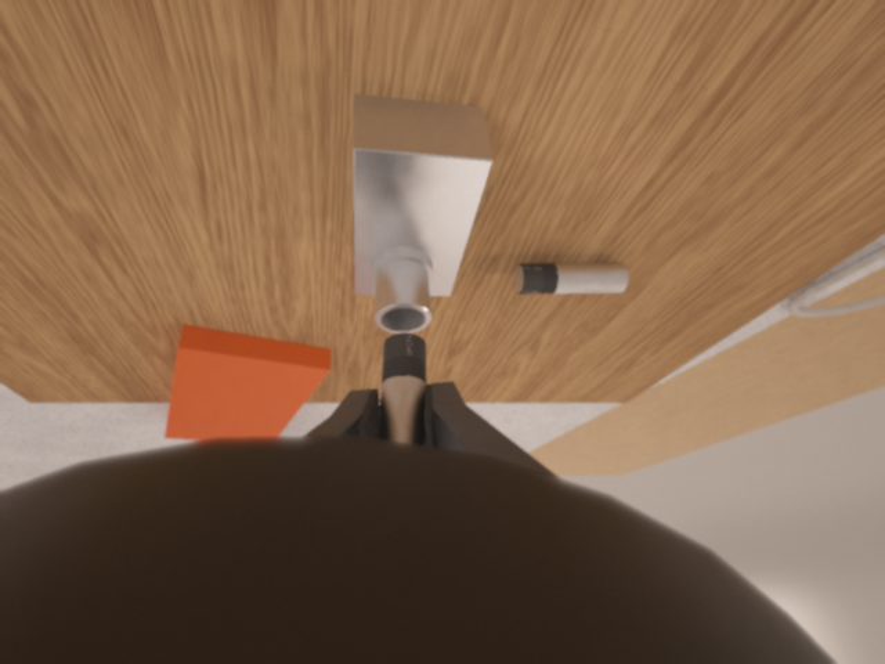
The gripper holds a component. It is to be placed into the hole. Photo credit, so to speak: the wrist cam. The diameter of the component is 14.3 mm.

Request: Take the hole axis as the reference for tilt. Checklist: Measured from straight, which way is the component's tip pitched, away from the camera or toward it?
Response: The tip is pitched 6° away from the camera.
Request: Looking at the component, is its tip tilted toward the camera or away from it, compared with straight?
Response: away
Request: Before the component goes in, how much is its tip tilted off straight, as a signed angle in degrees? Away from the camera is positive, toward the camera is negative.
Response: +6°
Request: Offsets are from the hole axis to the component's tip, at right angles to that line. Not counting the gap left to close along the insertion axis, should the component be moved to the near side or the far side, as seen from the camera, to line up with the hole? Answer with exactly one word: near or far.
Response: near
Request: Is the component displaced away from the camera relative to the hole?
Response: Yes
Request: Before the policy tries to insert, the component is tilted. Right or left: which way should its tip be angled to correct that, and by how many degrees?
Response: Left, 4 degrees
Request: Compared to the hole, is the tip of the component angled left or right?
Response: Right.
